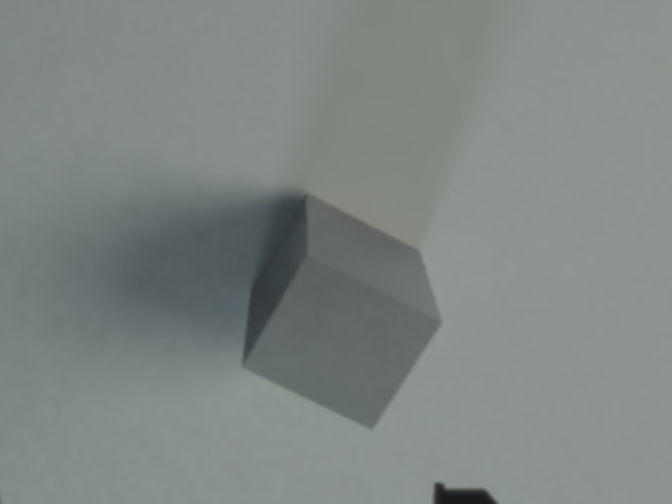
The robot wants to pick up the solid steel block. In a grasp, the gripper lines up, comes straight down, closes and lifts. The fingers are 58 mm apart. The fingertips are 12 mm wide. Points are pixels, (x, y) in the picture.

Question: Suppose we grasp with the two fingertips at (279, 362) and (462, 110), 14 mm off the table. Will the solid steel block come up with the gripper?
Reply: Yes
